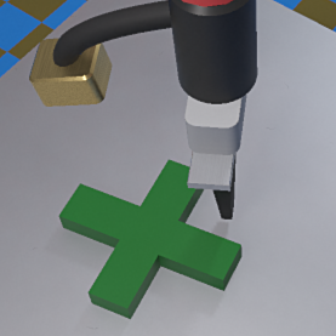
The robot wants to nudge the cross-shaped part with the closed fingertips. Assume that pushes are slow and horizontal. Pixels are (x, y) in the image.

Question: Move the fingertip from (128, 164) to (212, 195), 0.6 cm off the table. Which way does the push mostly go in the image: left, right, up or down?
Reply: right

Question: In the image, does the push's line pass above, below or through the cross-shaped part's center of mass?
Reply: Above it

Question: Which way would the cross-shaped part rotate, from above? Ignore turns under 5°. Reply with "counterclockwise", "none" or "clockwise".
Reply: clockwise
